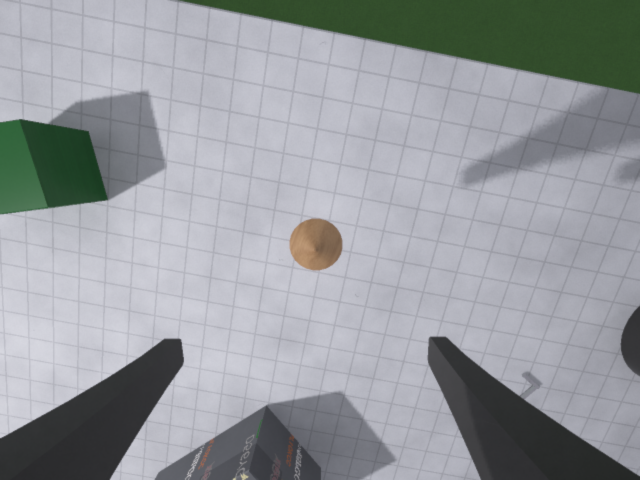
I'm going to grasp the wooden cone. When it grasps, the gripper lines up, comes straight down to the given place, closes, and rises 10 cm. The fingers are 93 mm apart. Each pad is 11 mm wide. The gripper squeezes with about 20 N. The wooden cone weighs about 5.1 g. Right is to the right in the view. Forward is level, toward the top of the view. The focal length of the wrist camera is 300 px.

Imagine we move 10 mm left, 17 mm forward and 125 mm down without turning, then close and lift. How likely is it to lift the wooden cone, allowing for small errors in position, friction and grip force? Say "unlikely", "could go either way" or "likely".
unlikely

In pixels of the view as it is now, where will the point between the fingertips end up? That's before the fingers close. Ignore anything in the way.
(303, 237)
